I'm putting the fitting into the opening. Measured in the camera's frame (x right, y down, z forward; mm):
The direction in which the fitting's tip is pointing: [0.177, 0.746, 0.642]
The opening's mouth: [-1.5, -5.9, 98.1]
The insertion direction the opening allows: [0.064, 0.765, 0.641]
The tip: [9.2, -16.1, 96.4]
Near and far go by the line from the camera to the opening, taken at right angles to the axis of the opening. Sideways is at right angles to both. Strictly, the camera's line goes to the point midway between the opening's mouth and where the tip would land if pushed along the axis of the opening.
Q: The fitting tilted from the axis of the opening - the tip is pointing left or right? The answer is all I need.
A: Right
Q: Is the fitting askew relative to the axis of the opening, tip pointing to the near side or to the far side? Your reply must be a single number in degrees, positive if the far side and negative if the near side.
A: 0.8
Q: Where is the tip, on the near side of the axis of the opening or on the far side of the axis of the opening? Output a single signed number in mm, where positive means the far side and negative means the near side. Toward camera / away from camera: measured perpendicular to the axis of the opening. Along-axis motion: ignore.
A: 5.3
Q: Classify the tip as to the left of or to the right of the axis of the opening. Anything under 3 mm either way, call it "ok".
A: Right
